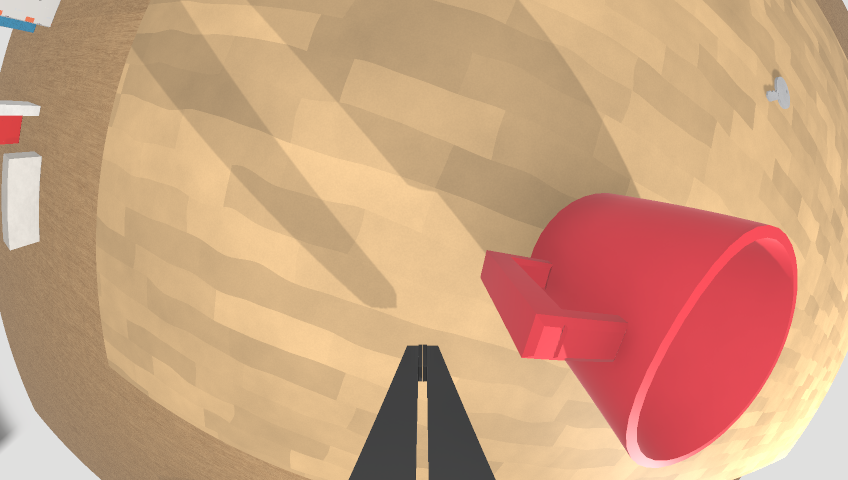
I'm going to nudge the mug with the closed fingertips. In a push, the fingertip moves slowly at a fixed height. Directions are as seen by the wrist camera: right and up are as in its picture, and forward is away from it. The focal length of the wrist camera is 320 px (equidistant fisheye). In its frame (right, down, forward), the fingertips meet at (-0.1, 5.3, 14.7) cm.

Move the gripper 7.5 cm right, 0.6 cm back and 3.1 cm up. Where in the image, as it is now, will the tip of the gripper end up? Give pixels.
(578, 286)

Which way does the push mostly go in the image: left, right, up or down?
right

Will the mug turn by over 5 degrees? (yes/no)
no

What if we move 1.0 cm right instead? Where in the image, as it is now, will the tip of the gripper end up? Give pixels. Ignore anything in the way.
(444, 351)
